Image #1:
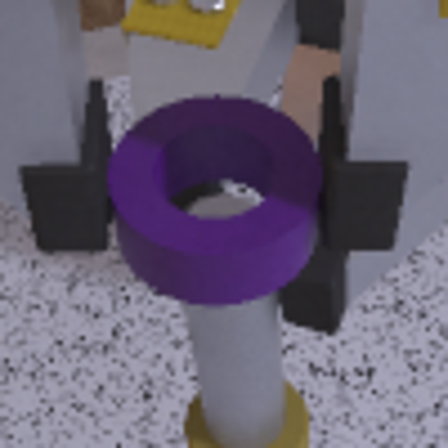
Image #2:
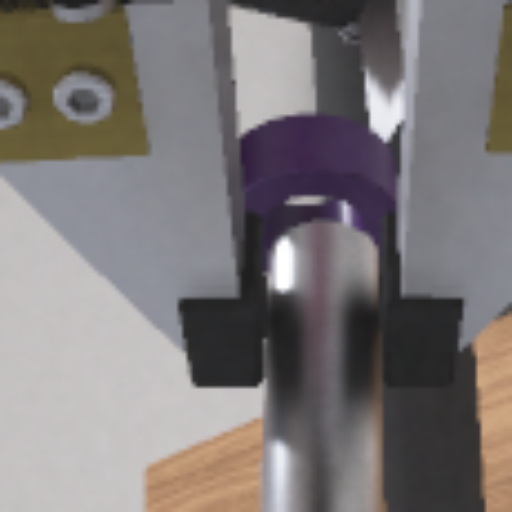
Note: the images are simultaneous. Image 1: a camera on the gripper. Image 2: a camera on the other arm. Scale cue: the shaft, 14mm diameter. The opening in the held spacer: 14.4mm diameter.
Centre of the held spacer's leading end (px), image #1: [216, 224]
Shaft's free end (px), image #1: [221, 224]
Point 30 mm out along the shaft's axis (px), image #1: [200, 58]
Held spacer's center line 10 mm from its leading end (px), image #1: [214, 170]
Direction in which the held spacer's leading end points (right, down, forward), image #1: [0.01, 0.53, 0.85]
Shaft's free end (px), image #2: [323, 244]
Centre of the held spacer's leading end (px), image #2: [310, 229]
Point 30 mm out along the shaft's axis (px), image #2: [325, 88]
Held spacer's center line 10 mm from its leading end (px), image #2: [307, 174]
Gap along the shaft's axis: 6.9 mm
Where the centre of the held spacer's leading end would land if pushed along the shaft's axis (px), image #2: [310, 268]
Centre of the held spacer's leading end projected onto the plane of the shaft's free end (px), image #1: [220, 257]

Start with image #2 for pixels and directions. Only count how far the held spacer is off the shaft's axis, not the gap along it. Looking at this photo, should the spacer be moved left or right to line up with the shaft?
It should be moved right.

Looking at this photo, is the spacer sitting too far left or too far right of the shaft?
It's sitting too far left.

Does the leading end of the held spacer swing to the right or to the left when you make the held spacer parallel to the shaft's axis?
Left

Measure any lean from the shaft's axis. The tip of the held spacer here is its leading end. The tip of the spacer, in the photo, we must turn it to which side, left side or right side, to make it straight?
left

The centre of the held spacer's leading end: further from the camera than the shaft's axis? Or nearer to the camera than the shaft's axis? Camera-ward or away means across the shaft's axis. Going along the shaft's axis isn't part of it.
Further

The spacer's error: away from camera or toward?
Away from the camera.

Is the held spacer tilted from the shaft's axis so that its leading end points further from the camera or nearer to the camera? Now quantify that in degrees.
2° further
